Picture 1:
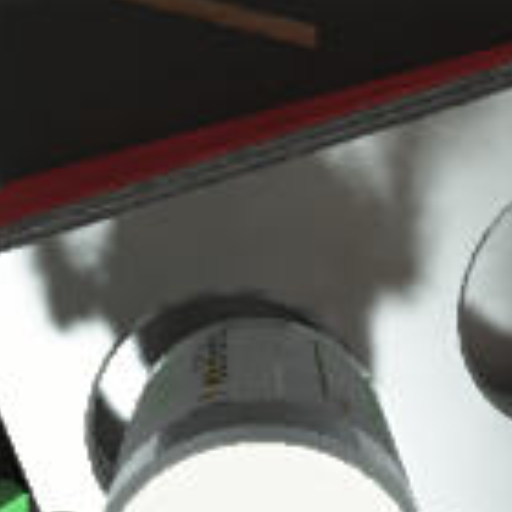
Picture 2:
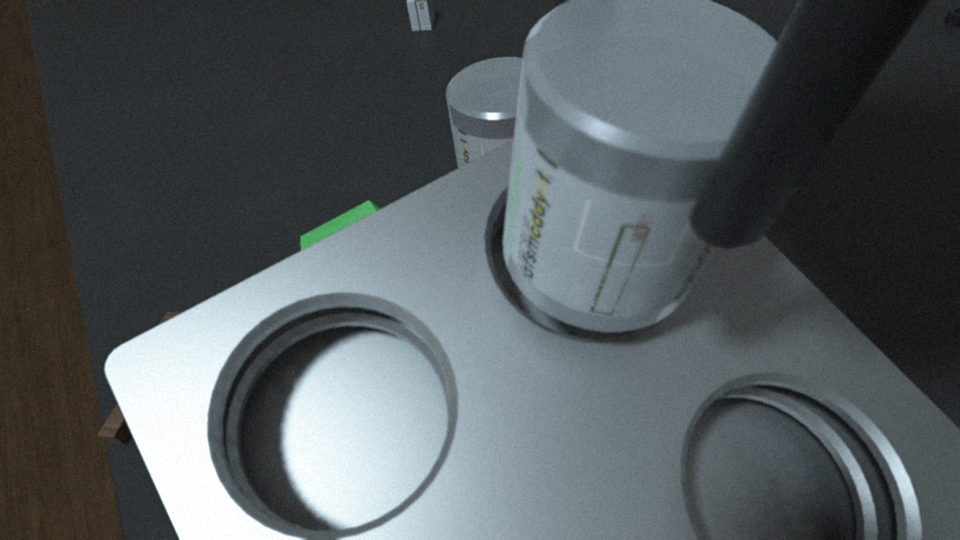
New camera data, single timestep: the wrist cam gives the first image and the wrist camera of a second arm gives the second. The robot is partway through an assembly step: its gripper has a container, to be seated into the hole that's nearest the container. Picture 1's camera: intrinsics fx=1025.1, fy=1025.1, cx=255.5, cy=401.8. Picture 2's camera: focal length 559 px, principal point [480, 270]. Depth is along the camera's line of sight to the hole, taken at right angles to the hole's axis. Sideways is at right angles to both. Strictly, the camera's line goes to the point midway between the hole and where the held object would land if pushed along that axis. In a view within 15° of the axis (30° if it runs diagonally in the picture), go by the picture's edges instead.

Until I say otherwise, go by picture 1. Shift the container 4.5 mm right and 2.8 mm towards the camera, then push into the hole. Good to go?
No. That move goes the wrong way. Tilt the container's back end 8.8° right and 3.7° away from the camera, pivoting on its leading end. Move the container 4.5 mm left and 2.8 mm towards the camera. Then push it straight in.
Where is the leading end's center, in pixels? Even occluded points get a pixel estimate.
[257, 438]
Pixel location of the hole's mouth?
[228, 426]
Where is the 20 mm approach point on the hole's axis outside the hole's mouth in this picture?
[244, 464]
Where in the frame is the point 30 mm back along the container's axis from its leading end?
[259, 500]
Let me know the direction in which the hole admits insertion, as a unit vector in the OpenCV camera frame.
[-0.18, -0.34, 0.93]
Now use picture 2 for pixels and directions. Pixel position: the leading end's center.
[596, 253]
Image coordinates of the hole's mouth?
[586, 245]
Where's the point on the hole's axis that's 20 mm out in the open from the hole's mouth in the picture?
[606, 208]
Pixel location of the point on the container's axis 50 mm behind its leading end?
[644, 107]
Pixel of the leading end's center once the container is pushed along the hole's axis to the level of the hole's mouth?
[591, 261]
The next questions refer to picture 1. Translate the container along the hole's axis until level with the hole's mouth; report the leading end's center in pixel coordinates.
[253, 429]
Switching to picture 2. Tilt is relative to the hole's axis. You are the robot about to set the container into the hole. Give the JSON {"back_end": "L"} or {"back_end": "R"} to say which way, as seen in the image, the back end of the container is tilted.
{"back_end": "L"}
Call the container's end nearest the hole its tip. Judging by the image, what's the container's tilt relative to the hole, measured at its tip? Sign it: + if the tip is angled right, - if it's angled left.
7.2°
